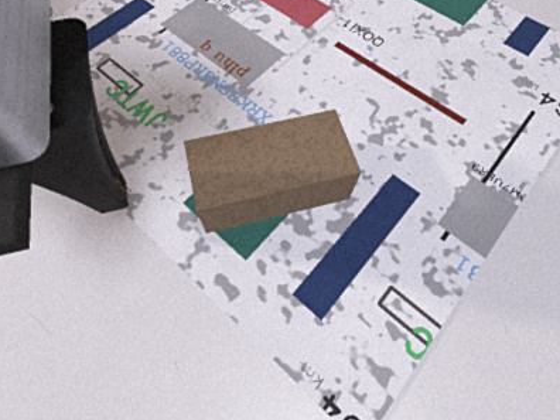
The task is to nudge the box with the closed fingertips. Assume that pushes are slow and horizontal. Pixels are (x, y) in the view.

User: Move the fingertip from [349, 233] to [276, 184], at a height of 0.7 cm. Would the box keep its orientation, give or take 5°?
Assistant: No.
